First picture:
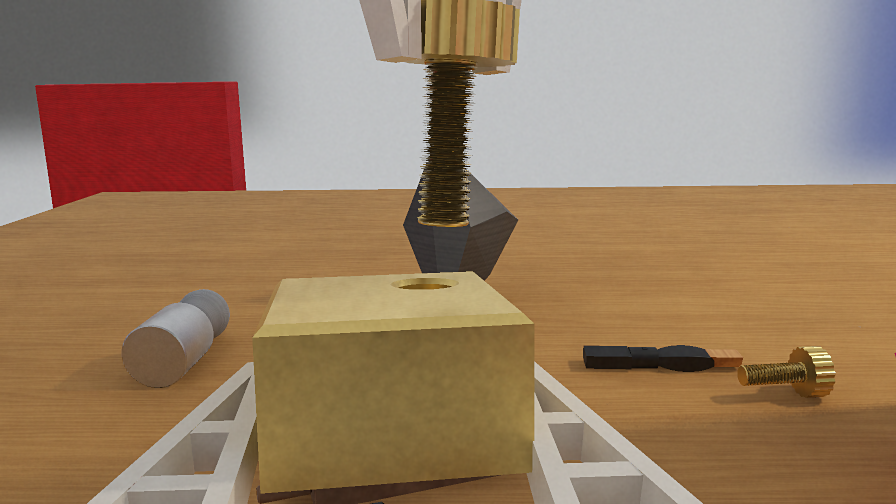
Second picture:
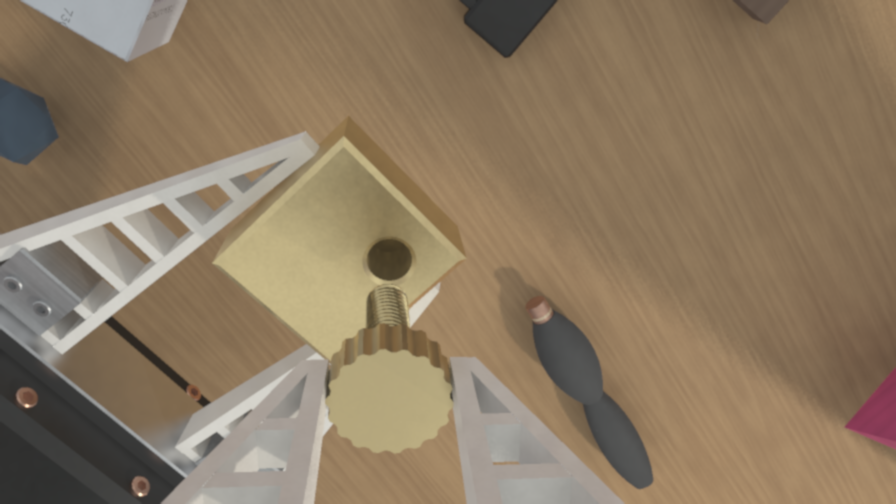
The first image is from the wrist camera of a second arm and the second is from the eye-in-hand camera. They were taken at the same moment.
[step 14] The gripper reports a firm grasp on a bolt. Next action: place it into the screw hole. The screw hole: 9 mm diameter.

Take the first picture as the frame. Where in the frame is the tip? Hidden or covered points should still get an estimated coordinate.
(443, 223)
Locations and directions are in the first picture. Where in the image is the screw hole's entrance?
(424, 283)
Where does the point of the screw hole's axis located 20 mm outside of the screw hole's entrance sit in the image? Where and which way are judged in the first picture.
(422, 153)
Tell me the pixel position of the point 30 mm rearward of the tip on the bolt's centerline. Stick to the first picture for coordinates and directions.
(452, 16)
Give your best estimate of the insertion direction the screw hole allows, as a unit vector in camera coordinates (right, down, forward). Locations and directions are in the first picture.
[0.02, 0.99, 0.13]
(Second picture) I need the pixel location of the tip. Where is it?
(387, 301)
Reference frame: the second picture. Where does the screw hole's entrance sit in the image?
(389, 261)
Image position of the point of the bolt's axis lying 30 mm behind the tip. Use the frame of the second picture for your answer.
(389, 399)
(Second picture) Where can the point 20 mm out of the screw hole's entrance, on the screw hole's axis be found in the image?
(390, 305)
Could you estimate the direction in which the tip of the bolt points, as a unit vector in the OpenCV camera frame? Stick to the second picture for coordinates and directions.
[-0.08, -0.43, 0.90]
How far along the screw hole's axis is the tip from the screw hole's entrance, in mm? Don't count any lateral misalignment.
9.6 mm
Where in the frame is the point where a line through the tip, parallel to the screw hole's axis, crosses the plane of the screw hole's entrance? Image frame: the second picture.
(386, 280)
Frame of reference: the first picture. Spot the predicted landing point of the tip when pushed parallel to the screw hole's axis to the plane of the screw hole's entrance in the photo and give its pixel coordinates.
(444, 286)
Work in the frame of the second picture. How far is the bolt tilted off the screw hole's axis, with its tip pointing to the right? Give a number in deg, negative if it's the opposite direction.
0
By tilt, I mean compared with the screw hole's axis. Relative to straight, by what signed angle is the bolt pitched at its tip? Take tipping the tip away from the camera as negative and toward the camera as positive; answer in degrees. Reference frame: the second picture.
+4°
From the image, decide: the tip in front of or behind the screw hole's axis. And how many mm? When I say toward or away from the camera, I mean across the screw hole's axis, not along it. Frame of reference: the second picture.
behind, 4.1 mm
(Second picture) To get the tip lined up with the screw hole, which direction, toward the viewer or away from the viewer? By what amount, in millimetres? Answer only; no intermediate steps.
toward, 4.1 mm
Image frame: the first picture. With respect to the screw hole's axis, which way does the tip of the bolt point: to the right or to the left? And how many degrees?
left, 3 degrees
